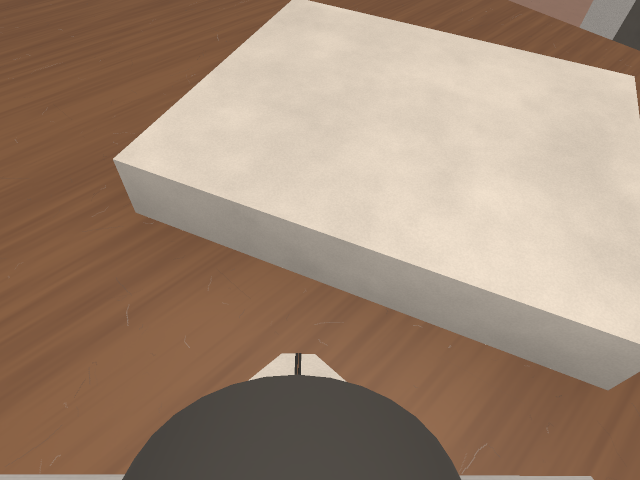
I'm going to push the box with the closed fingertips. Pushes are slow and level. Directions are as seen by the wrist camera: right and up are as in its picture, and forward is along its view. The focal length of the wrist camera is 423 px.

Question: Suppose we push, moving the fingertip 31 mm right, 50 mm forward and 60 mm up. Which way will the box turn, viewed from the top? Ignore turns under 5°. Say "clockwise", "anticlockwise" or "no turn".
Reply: no turn

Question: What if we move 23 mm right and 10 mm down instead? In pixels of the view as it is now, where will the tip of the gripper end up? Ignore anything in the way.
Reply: (365, 393)
